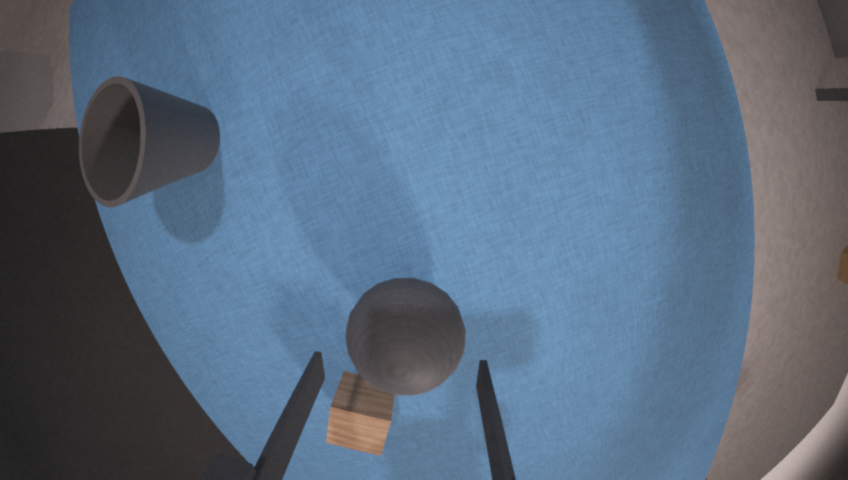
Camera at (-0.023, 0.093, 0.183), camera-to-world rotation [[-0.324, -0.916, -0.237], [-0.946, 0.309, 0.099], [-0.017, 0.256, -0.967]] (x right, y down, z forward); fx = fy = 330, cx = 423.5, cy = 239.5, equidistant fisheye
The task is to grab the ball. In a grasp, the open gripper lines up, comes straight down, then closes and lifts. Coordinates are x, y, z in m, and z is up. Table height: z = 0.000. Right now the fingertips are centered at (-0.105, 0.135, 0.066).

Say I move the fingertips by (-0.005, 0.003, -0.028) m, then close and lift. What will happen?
It's held firmly, and lifts cleanly.

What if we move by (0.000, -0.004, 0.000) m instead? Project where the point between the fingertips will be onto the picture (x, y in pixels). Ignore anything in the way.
(408, 368)

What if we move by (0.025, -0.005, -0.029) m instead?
(396, 291)

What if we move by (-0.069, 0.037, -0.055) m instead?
(391, 408)

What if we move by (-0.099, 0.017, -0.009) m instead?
(432, 477)
